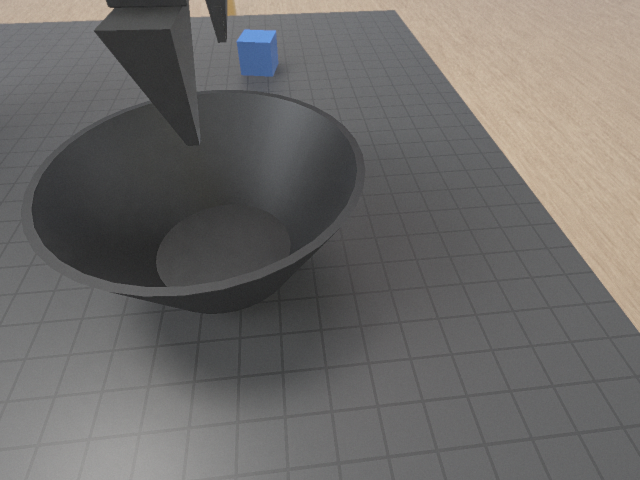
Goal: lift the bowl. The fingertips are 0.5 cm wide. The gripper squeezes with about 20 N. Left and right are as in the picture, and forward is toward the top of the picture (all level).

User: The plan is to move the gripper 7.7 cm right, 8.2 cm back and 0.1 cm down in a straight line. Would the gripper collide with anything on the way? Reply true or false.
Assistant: false
